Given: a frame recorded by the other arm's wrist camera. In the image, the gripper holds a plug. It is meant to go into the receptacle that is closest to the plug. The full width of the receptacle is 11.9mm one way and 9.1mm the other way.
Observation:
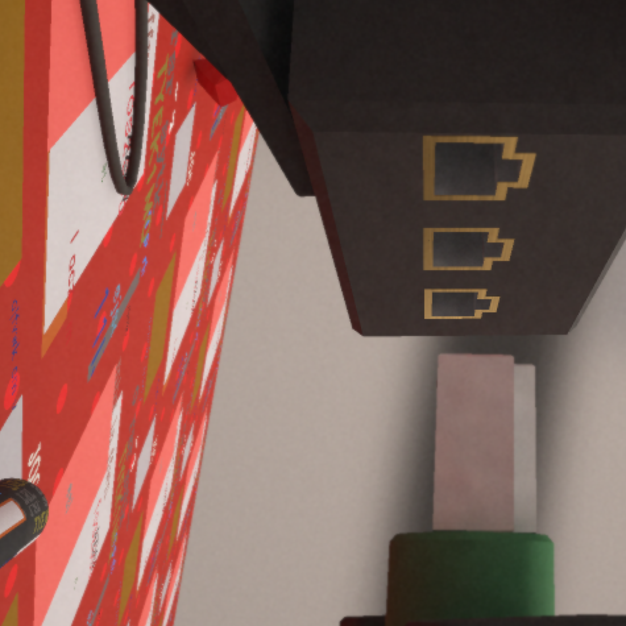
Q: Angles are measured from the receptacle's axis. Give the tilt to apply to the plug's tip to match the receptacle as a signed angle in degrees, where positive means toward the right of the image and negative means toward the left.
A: -2°
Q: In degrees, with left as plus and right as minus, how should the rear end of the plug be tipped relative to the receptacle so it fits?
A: -2°
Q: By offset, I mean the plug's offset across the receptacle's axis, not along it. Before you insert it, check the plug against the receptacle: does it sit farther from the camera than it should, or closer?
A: Closer
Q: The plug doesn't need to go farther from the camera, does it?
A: Yes, it does.
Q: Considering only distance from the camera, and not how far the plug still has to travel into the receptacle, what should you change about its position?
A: Move it farther from the camera
